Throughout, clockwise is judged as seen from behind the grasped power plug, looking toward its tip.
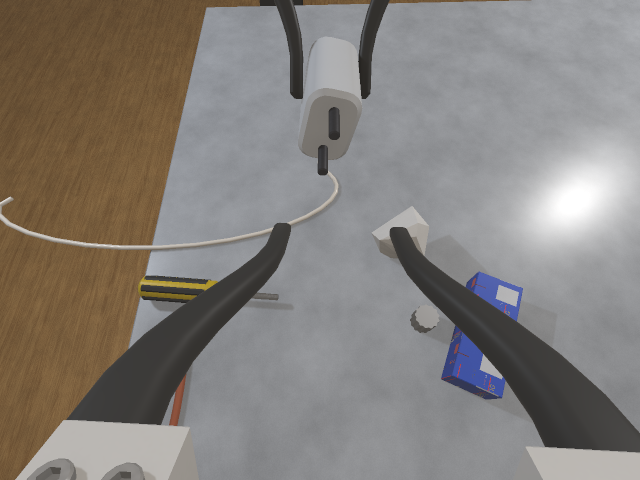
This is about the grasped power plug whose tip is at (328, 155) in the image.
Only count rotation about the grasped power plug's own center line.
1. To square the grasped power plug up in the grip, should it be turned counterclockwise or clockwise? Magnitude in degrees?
clockwise, 13°
